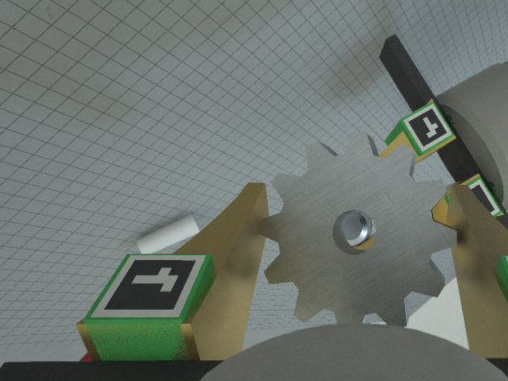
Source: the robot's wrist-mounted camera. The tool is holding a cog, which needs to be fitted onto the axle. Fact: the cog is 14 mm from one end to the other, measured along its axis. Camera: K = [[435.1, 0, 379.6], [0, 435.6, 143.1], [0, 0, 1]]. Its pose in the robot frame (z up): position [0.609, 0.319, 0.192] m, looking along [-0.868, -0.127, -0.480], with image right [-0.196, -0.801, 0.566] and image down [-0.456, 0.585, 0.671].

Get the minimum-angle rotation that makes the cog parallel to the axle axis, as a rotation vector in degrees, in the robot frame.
[4, -6, -8]
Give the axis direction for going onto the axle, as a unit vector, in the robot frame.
[-0.92, 0.00, -0.40]
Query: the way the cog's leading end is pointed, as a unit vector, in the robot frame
[-0.94, -0.16, -0.30]
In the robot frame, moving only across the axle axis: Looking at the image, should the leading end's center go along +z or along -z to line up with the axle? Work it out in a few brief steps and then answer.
Move right ≈ -4.4 mm, along [-0.24, -0.80, 0.55]
Move down in the image ≈ 0.2 mm, along [-0.32, 0.60, 0.73]
z: -4.4 × 0.55 + 0.2 × 0.73 = -2.3 mm
So: -z
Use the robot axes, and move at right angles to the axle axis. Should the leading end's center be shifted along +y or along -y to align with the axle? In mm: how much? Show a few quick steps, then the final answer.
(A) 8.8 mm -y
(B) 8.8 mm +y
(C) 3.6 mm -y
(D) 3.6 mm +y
Move right ≈ -4.4 mm, along [-0.24, -0.80, 0.55]
Move down in the image ≈ 0.2 mm, along [-0.32, 0.60, 0.73]
y: -4.4 × -0.8 + 0.2 × 0.6 = 3.6 mm
So: D
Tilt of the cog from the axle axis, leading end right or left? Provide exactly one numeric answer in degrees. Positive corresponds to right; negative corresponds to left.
11
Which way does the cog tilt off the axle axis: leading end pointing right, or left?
Right
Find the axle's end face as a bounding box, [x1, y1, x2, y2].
[338, 216, 362, 240]
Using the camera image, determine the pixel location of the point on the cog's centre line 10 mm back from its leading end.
[357, 231]
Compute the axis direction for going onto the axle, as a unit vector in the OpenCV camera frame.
[-0.05, 0.15, 0.99]
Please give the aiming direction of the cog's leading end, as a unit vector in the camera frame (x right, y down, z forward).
[0.14, 0.14, 0.98]
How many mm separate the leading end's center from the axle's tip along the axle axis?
Unclear from nearly end-on: about 2 to 19 mm. A side view would settle it.
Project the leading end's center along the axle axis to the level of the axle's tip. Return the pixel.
[362, 227]
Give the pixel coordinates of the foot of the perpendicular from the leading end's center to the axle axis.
[349, 230]
